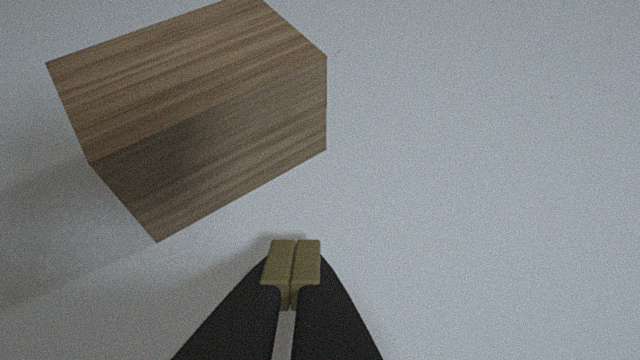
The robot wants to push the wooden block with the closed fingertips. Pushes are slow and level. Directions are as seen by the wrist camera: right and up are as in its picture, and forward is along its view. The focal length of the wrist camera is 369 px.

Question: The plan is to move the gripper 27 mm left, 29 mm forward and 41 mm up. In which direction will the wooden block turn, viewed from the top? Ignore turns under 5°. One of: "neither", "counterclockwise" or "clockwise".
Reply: counterclockwise

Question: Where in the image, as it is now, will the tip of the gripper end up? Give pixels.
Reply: (227, 125)

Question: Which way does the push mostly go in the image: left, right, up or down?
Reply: up

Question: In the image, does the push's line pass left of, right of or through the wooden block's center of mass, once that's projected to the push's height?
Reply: Right of it

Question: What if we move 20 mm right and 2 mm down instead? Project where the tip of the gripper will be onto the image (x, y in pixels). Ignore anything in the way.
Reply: (364, 260)

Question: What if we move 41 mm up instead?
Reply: (296, 108)

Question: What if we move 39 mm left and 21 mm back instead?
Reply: (120, 269)
